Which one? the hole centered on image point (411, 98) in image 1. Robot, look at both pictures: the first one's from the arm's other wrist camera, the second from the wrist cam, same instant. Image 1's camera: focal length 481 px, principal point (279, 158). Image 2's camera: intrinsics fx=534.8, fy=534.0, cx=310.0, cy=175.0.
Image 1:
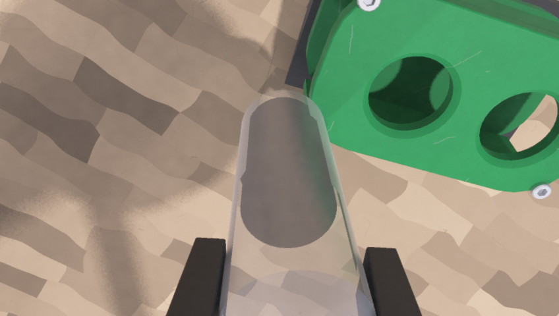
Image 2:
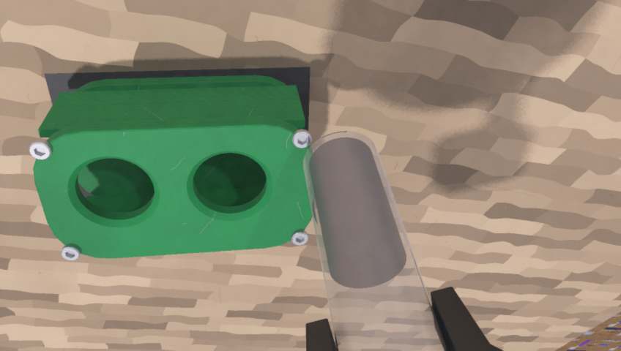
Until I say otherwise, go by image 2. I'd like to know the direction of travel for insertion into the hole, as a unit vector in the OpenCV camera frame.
[-0.13, -0.55, 0.82]

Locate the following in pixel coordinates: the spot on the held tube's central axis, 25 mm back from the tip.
(354, 213)

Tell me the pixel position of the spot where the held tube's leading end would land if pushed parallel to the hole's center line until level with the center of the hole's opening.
(334, 143)

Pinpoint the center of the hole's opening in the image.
(230, 187)

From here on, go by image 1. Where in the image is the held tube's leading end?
(282, 128)

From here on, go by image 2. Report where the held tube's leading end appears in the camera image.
(340, 159)

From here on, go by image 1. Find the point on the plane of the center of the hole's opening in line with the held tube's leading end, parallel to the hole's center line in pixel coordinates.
(283, 110)

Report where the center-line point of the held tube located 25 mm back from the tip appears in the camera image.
(285, 167)

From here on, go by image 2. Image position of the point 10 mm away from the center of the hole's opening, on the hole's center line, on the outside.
(230, 204)

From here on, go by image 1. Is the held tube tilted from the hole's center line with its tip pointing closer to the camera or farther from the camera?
farther

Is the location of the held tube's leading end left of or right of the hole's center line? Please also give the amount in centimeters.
4.04 cm left

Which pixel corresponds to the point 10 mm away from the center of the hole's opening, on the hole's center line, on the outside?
(418, 114)

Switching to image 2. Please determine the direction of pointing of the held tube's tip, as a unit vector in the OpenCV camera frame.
[-0.13, -0.67, 0.73]

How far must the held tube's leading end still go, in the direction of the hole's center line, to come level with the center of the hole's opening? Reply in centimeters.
1.07 cm

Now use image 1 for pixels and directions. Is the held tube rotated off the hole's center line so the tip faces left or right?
left

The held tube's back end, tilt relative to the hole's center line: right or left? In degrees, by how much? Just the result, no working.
4° right
